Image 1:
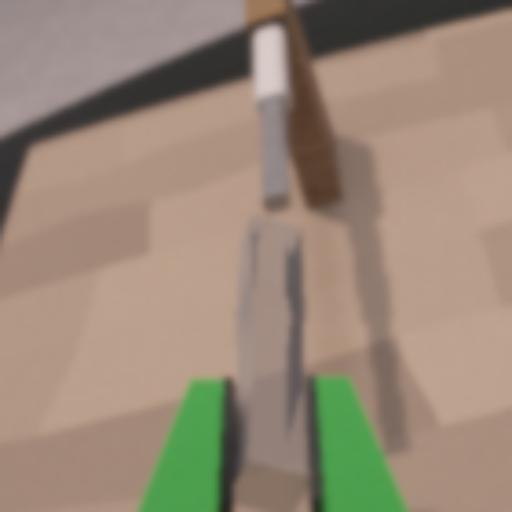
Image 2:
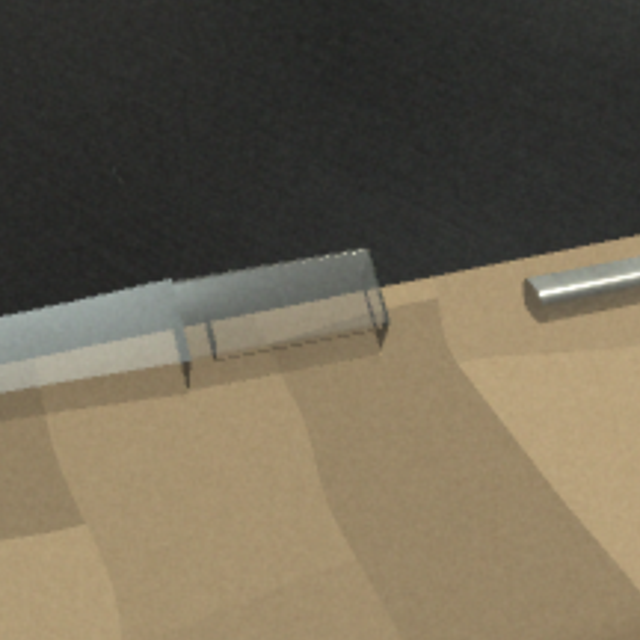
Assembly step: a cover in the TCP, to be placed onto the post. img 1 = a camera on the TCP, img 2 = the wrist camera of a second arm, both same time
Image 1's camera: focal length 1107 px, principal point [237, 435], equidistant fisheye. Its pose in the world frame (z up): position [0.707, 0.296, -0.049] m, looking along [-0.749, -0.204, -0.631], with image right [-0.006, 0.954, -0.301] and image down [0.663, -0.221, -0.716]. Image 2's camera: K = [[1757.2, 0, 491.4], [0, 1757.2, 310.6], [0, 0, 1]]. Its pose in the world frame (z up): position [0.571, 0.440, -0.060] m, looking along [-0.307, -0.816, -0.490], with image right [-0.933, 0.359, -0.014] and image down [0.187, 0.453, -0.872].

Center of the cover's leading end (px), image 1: [270, 237]
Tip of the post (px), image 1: [276, 203]
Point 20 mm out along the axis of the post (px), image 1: [278, 253]
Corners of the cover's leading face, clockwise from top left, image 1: [252, 211], [302, 226], [287, 261], [238, 247]
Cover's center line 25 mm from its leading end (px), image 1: [270, 310]
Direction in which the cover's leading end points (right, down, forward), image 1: [0.02, -0.67, 0.74]
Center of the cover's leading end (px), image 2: [375, 301]
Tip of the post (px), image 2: [532, 301]
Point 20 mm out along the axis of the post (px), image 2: [374, 332]
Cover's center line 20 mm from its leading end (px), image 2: [205, 332]
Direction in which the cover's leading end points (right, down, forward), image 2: [0.94, -0.18, 0.29]
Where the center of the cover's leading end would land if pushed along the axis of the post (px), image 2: [530, 271]
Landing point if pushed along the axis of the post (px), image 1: [269, 189]
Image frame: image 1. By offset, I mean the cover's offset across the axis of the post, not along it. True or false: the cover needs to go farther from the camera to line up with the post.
True
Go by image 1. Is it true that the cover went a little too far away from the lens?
No
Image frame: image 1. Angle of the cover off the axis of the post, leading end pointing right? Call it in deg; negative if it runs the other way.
+0.7
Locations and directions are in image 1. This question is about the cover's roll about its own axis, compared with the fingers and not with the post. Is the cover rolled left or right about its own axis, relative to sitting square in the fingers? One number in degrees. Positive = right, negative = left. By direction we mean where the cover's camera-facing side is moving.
+20.3
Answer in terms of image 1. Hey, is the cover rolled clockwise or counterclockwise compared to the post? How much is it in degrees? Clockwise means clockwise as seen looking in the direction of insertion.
35.9 degrees clockwise
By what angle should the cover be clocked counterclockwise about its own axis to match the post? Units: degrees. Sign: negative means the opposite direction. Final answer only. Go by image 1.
+35.9
